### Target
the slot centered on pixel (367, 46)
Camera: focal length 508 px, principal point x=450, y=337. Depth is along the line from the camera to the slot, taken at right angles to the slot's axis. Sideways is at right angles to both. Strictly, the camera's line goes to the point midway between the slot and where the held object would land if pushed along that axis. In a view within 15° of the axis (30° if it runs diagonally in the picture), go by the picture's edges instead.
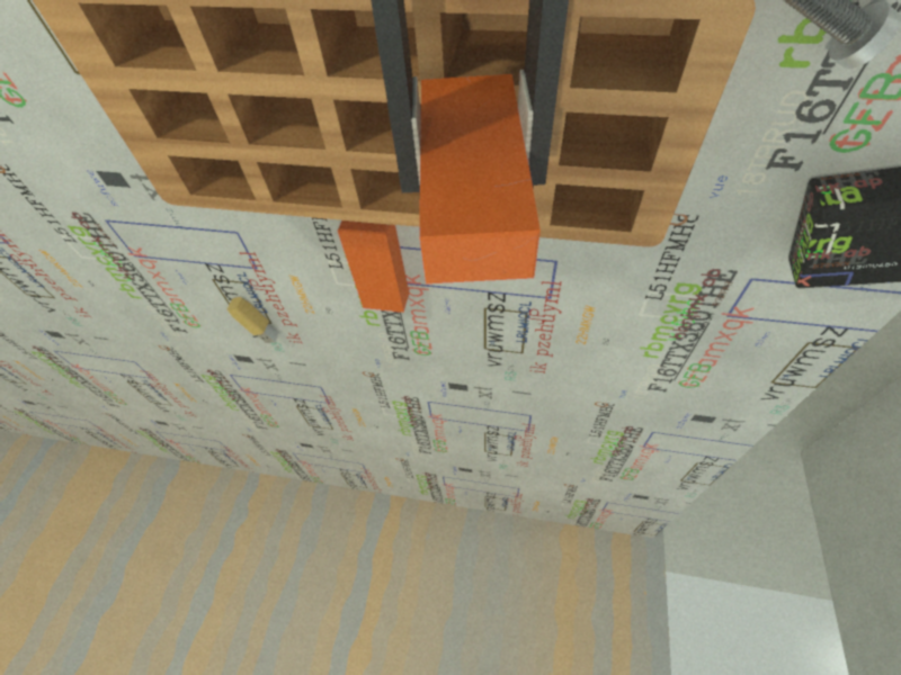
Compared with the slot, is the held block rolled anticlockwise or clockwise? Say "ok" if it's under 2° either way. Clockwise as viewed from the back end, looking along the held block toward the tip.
ok

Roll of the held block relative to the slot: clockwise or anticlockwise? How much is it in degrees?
0°

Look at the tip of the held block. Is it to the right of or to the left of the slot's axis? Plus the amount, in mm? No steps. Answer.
28.7 mm right

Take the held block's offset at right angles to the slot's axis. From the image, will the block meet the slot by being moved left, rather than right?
Yes

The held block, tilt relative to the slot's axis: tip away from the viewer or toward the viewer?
Away

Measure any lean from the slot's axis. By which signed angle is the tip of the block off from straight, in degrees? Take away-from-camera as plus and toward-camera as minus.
+5°

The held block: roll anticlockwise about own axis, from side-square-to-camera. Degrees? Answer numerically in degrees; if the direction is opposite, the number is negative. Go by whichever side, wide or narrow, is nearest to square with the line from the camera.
-3
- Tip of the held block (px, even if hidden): x=467, y=101
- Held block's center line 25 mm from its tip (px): x=471, y=159
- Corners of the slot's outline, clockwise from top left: x=310, y=9, x=413, y=11, x=420, y=81, x=327, y=76
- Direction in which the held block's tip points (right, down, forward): [-0.03, -0.82, 0.57]
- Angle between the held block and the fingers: 90°
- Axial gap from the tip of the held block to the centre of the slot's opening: 3.7 mm
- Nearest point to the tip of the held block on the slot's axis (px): x=363, y=53
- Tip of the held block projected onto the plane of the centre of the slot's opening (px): x=469, y=93
